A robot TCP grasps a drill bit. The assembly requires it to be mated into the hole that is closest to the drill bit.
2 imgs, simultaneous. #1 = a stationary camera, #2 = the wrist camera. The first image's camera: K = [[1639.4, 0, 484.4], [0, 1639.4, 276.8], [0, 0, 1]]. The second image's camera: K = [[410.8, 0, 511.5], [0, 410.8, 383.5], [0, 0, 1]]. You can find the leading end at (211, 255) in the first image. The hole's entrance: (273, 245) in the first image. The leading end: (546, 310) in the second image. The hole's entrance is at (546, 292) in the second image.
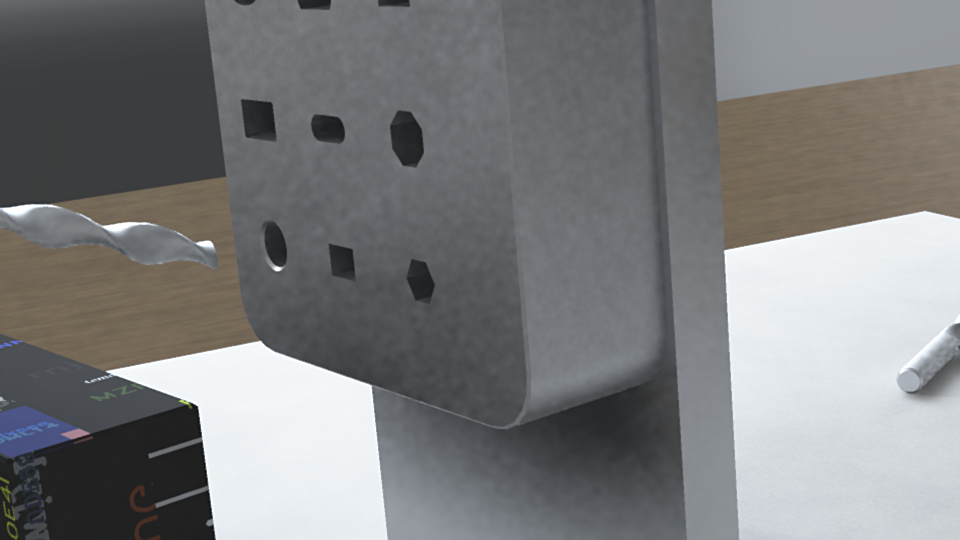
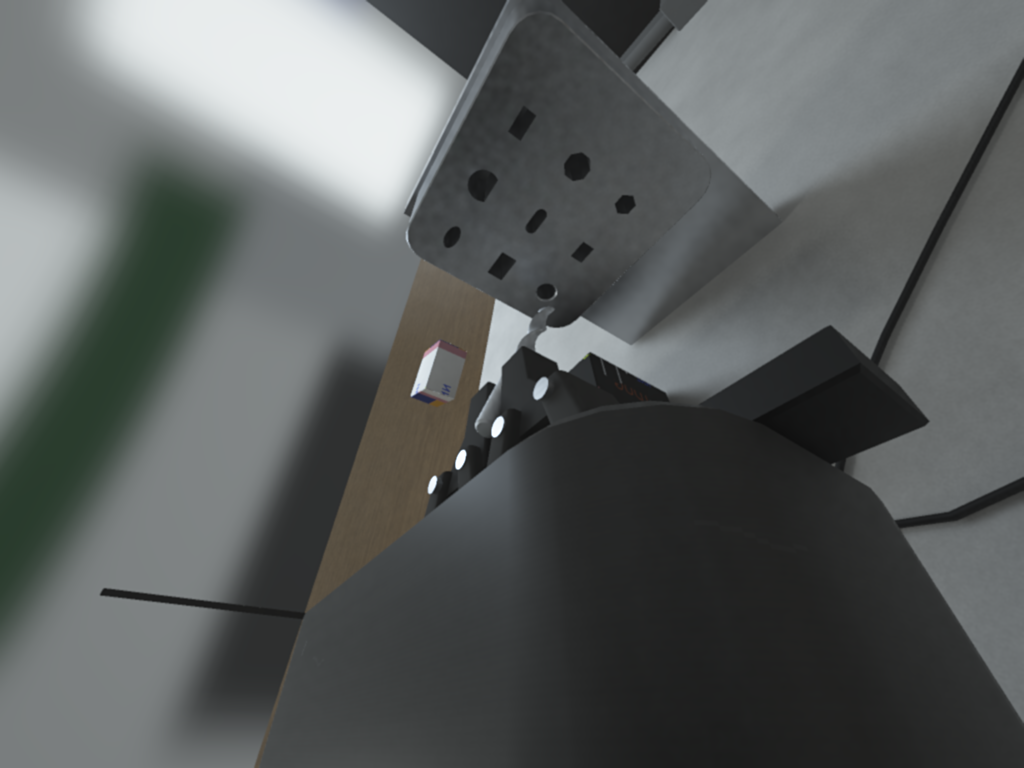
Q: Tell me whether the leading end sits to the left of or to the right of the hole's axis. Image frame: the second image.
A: left

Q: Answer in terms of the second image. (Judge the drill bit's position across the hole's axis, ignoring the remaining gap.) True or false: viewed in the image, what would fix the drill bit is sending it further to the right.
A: True

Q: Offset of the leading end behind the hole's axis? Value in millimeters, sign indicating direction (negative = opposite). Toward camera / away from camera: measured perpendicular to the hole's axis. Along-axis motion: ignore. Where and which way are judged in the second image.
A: -0.3

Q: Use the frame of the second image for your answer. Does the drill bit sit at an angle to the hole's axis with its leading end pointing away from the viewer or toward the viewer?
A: away

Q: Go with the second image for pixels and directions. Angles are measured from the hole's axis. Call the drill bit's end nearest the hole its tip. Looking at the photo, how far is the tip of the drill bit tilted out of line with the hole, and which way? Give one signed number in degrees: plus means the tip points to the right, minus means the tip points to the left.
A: 15°

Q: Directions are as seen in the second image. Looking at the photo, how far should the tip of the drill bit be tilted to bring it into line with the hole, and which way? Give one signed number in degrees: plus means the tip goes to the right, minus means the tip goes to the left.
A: -15°
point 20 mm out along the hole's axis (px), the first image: (156, 272)
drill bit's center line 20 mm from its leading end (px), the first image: (88, 233)
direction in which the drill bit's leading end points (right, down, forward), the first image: [0.77, 0.15, 0.62]
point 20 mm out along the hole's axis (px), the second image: (550, 328)
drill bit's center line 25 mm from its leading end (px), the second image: (528, 346)
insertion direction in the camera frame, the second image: [-0.01, -0.75, 0.66]
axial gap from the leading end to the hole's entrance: 10.6 mm
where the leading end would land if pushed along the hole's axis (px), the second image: (544, 292)
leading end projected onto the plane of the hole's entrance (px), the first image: (272, 241)

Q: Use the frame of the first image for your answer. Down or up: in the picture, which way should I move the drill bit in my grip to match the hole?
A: down

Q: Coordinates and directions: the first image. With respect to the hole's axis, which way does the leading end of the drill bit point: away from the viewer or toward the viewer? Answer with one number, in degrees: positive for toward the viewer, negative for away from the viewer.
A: -5

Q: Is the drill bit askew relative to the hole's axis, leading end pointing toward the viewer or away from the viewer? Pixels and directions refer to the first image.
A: away
